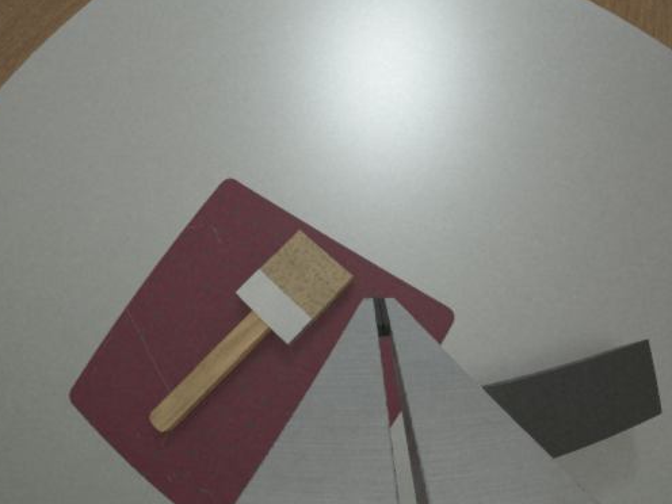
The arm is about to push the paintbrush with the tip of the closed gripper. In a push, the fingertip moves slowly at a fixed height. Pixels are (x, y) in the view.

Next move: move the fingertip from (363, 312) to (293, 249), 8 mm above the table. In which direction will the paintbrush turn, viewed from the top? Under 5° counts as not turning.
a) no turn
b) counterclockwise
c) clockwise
b
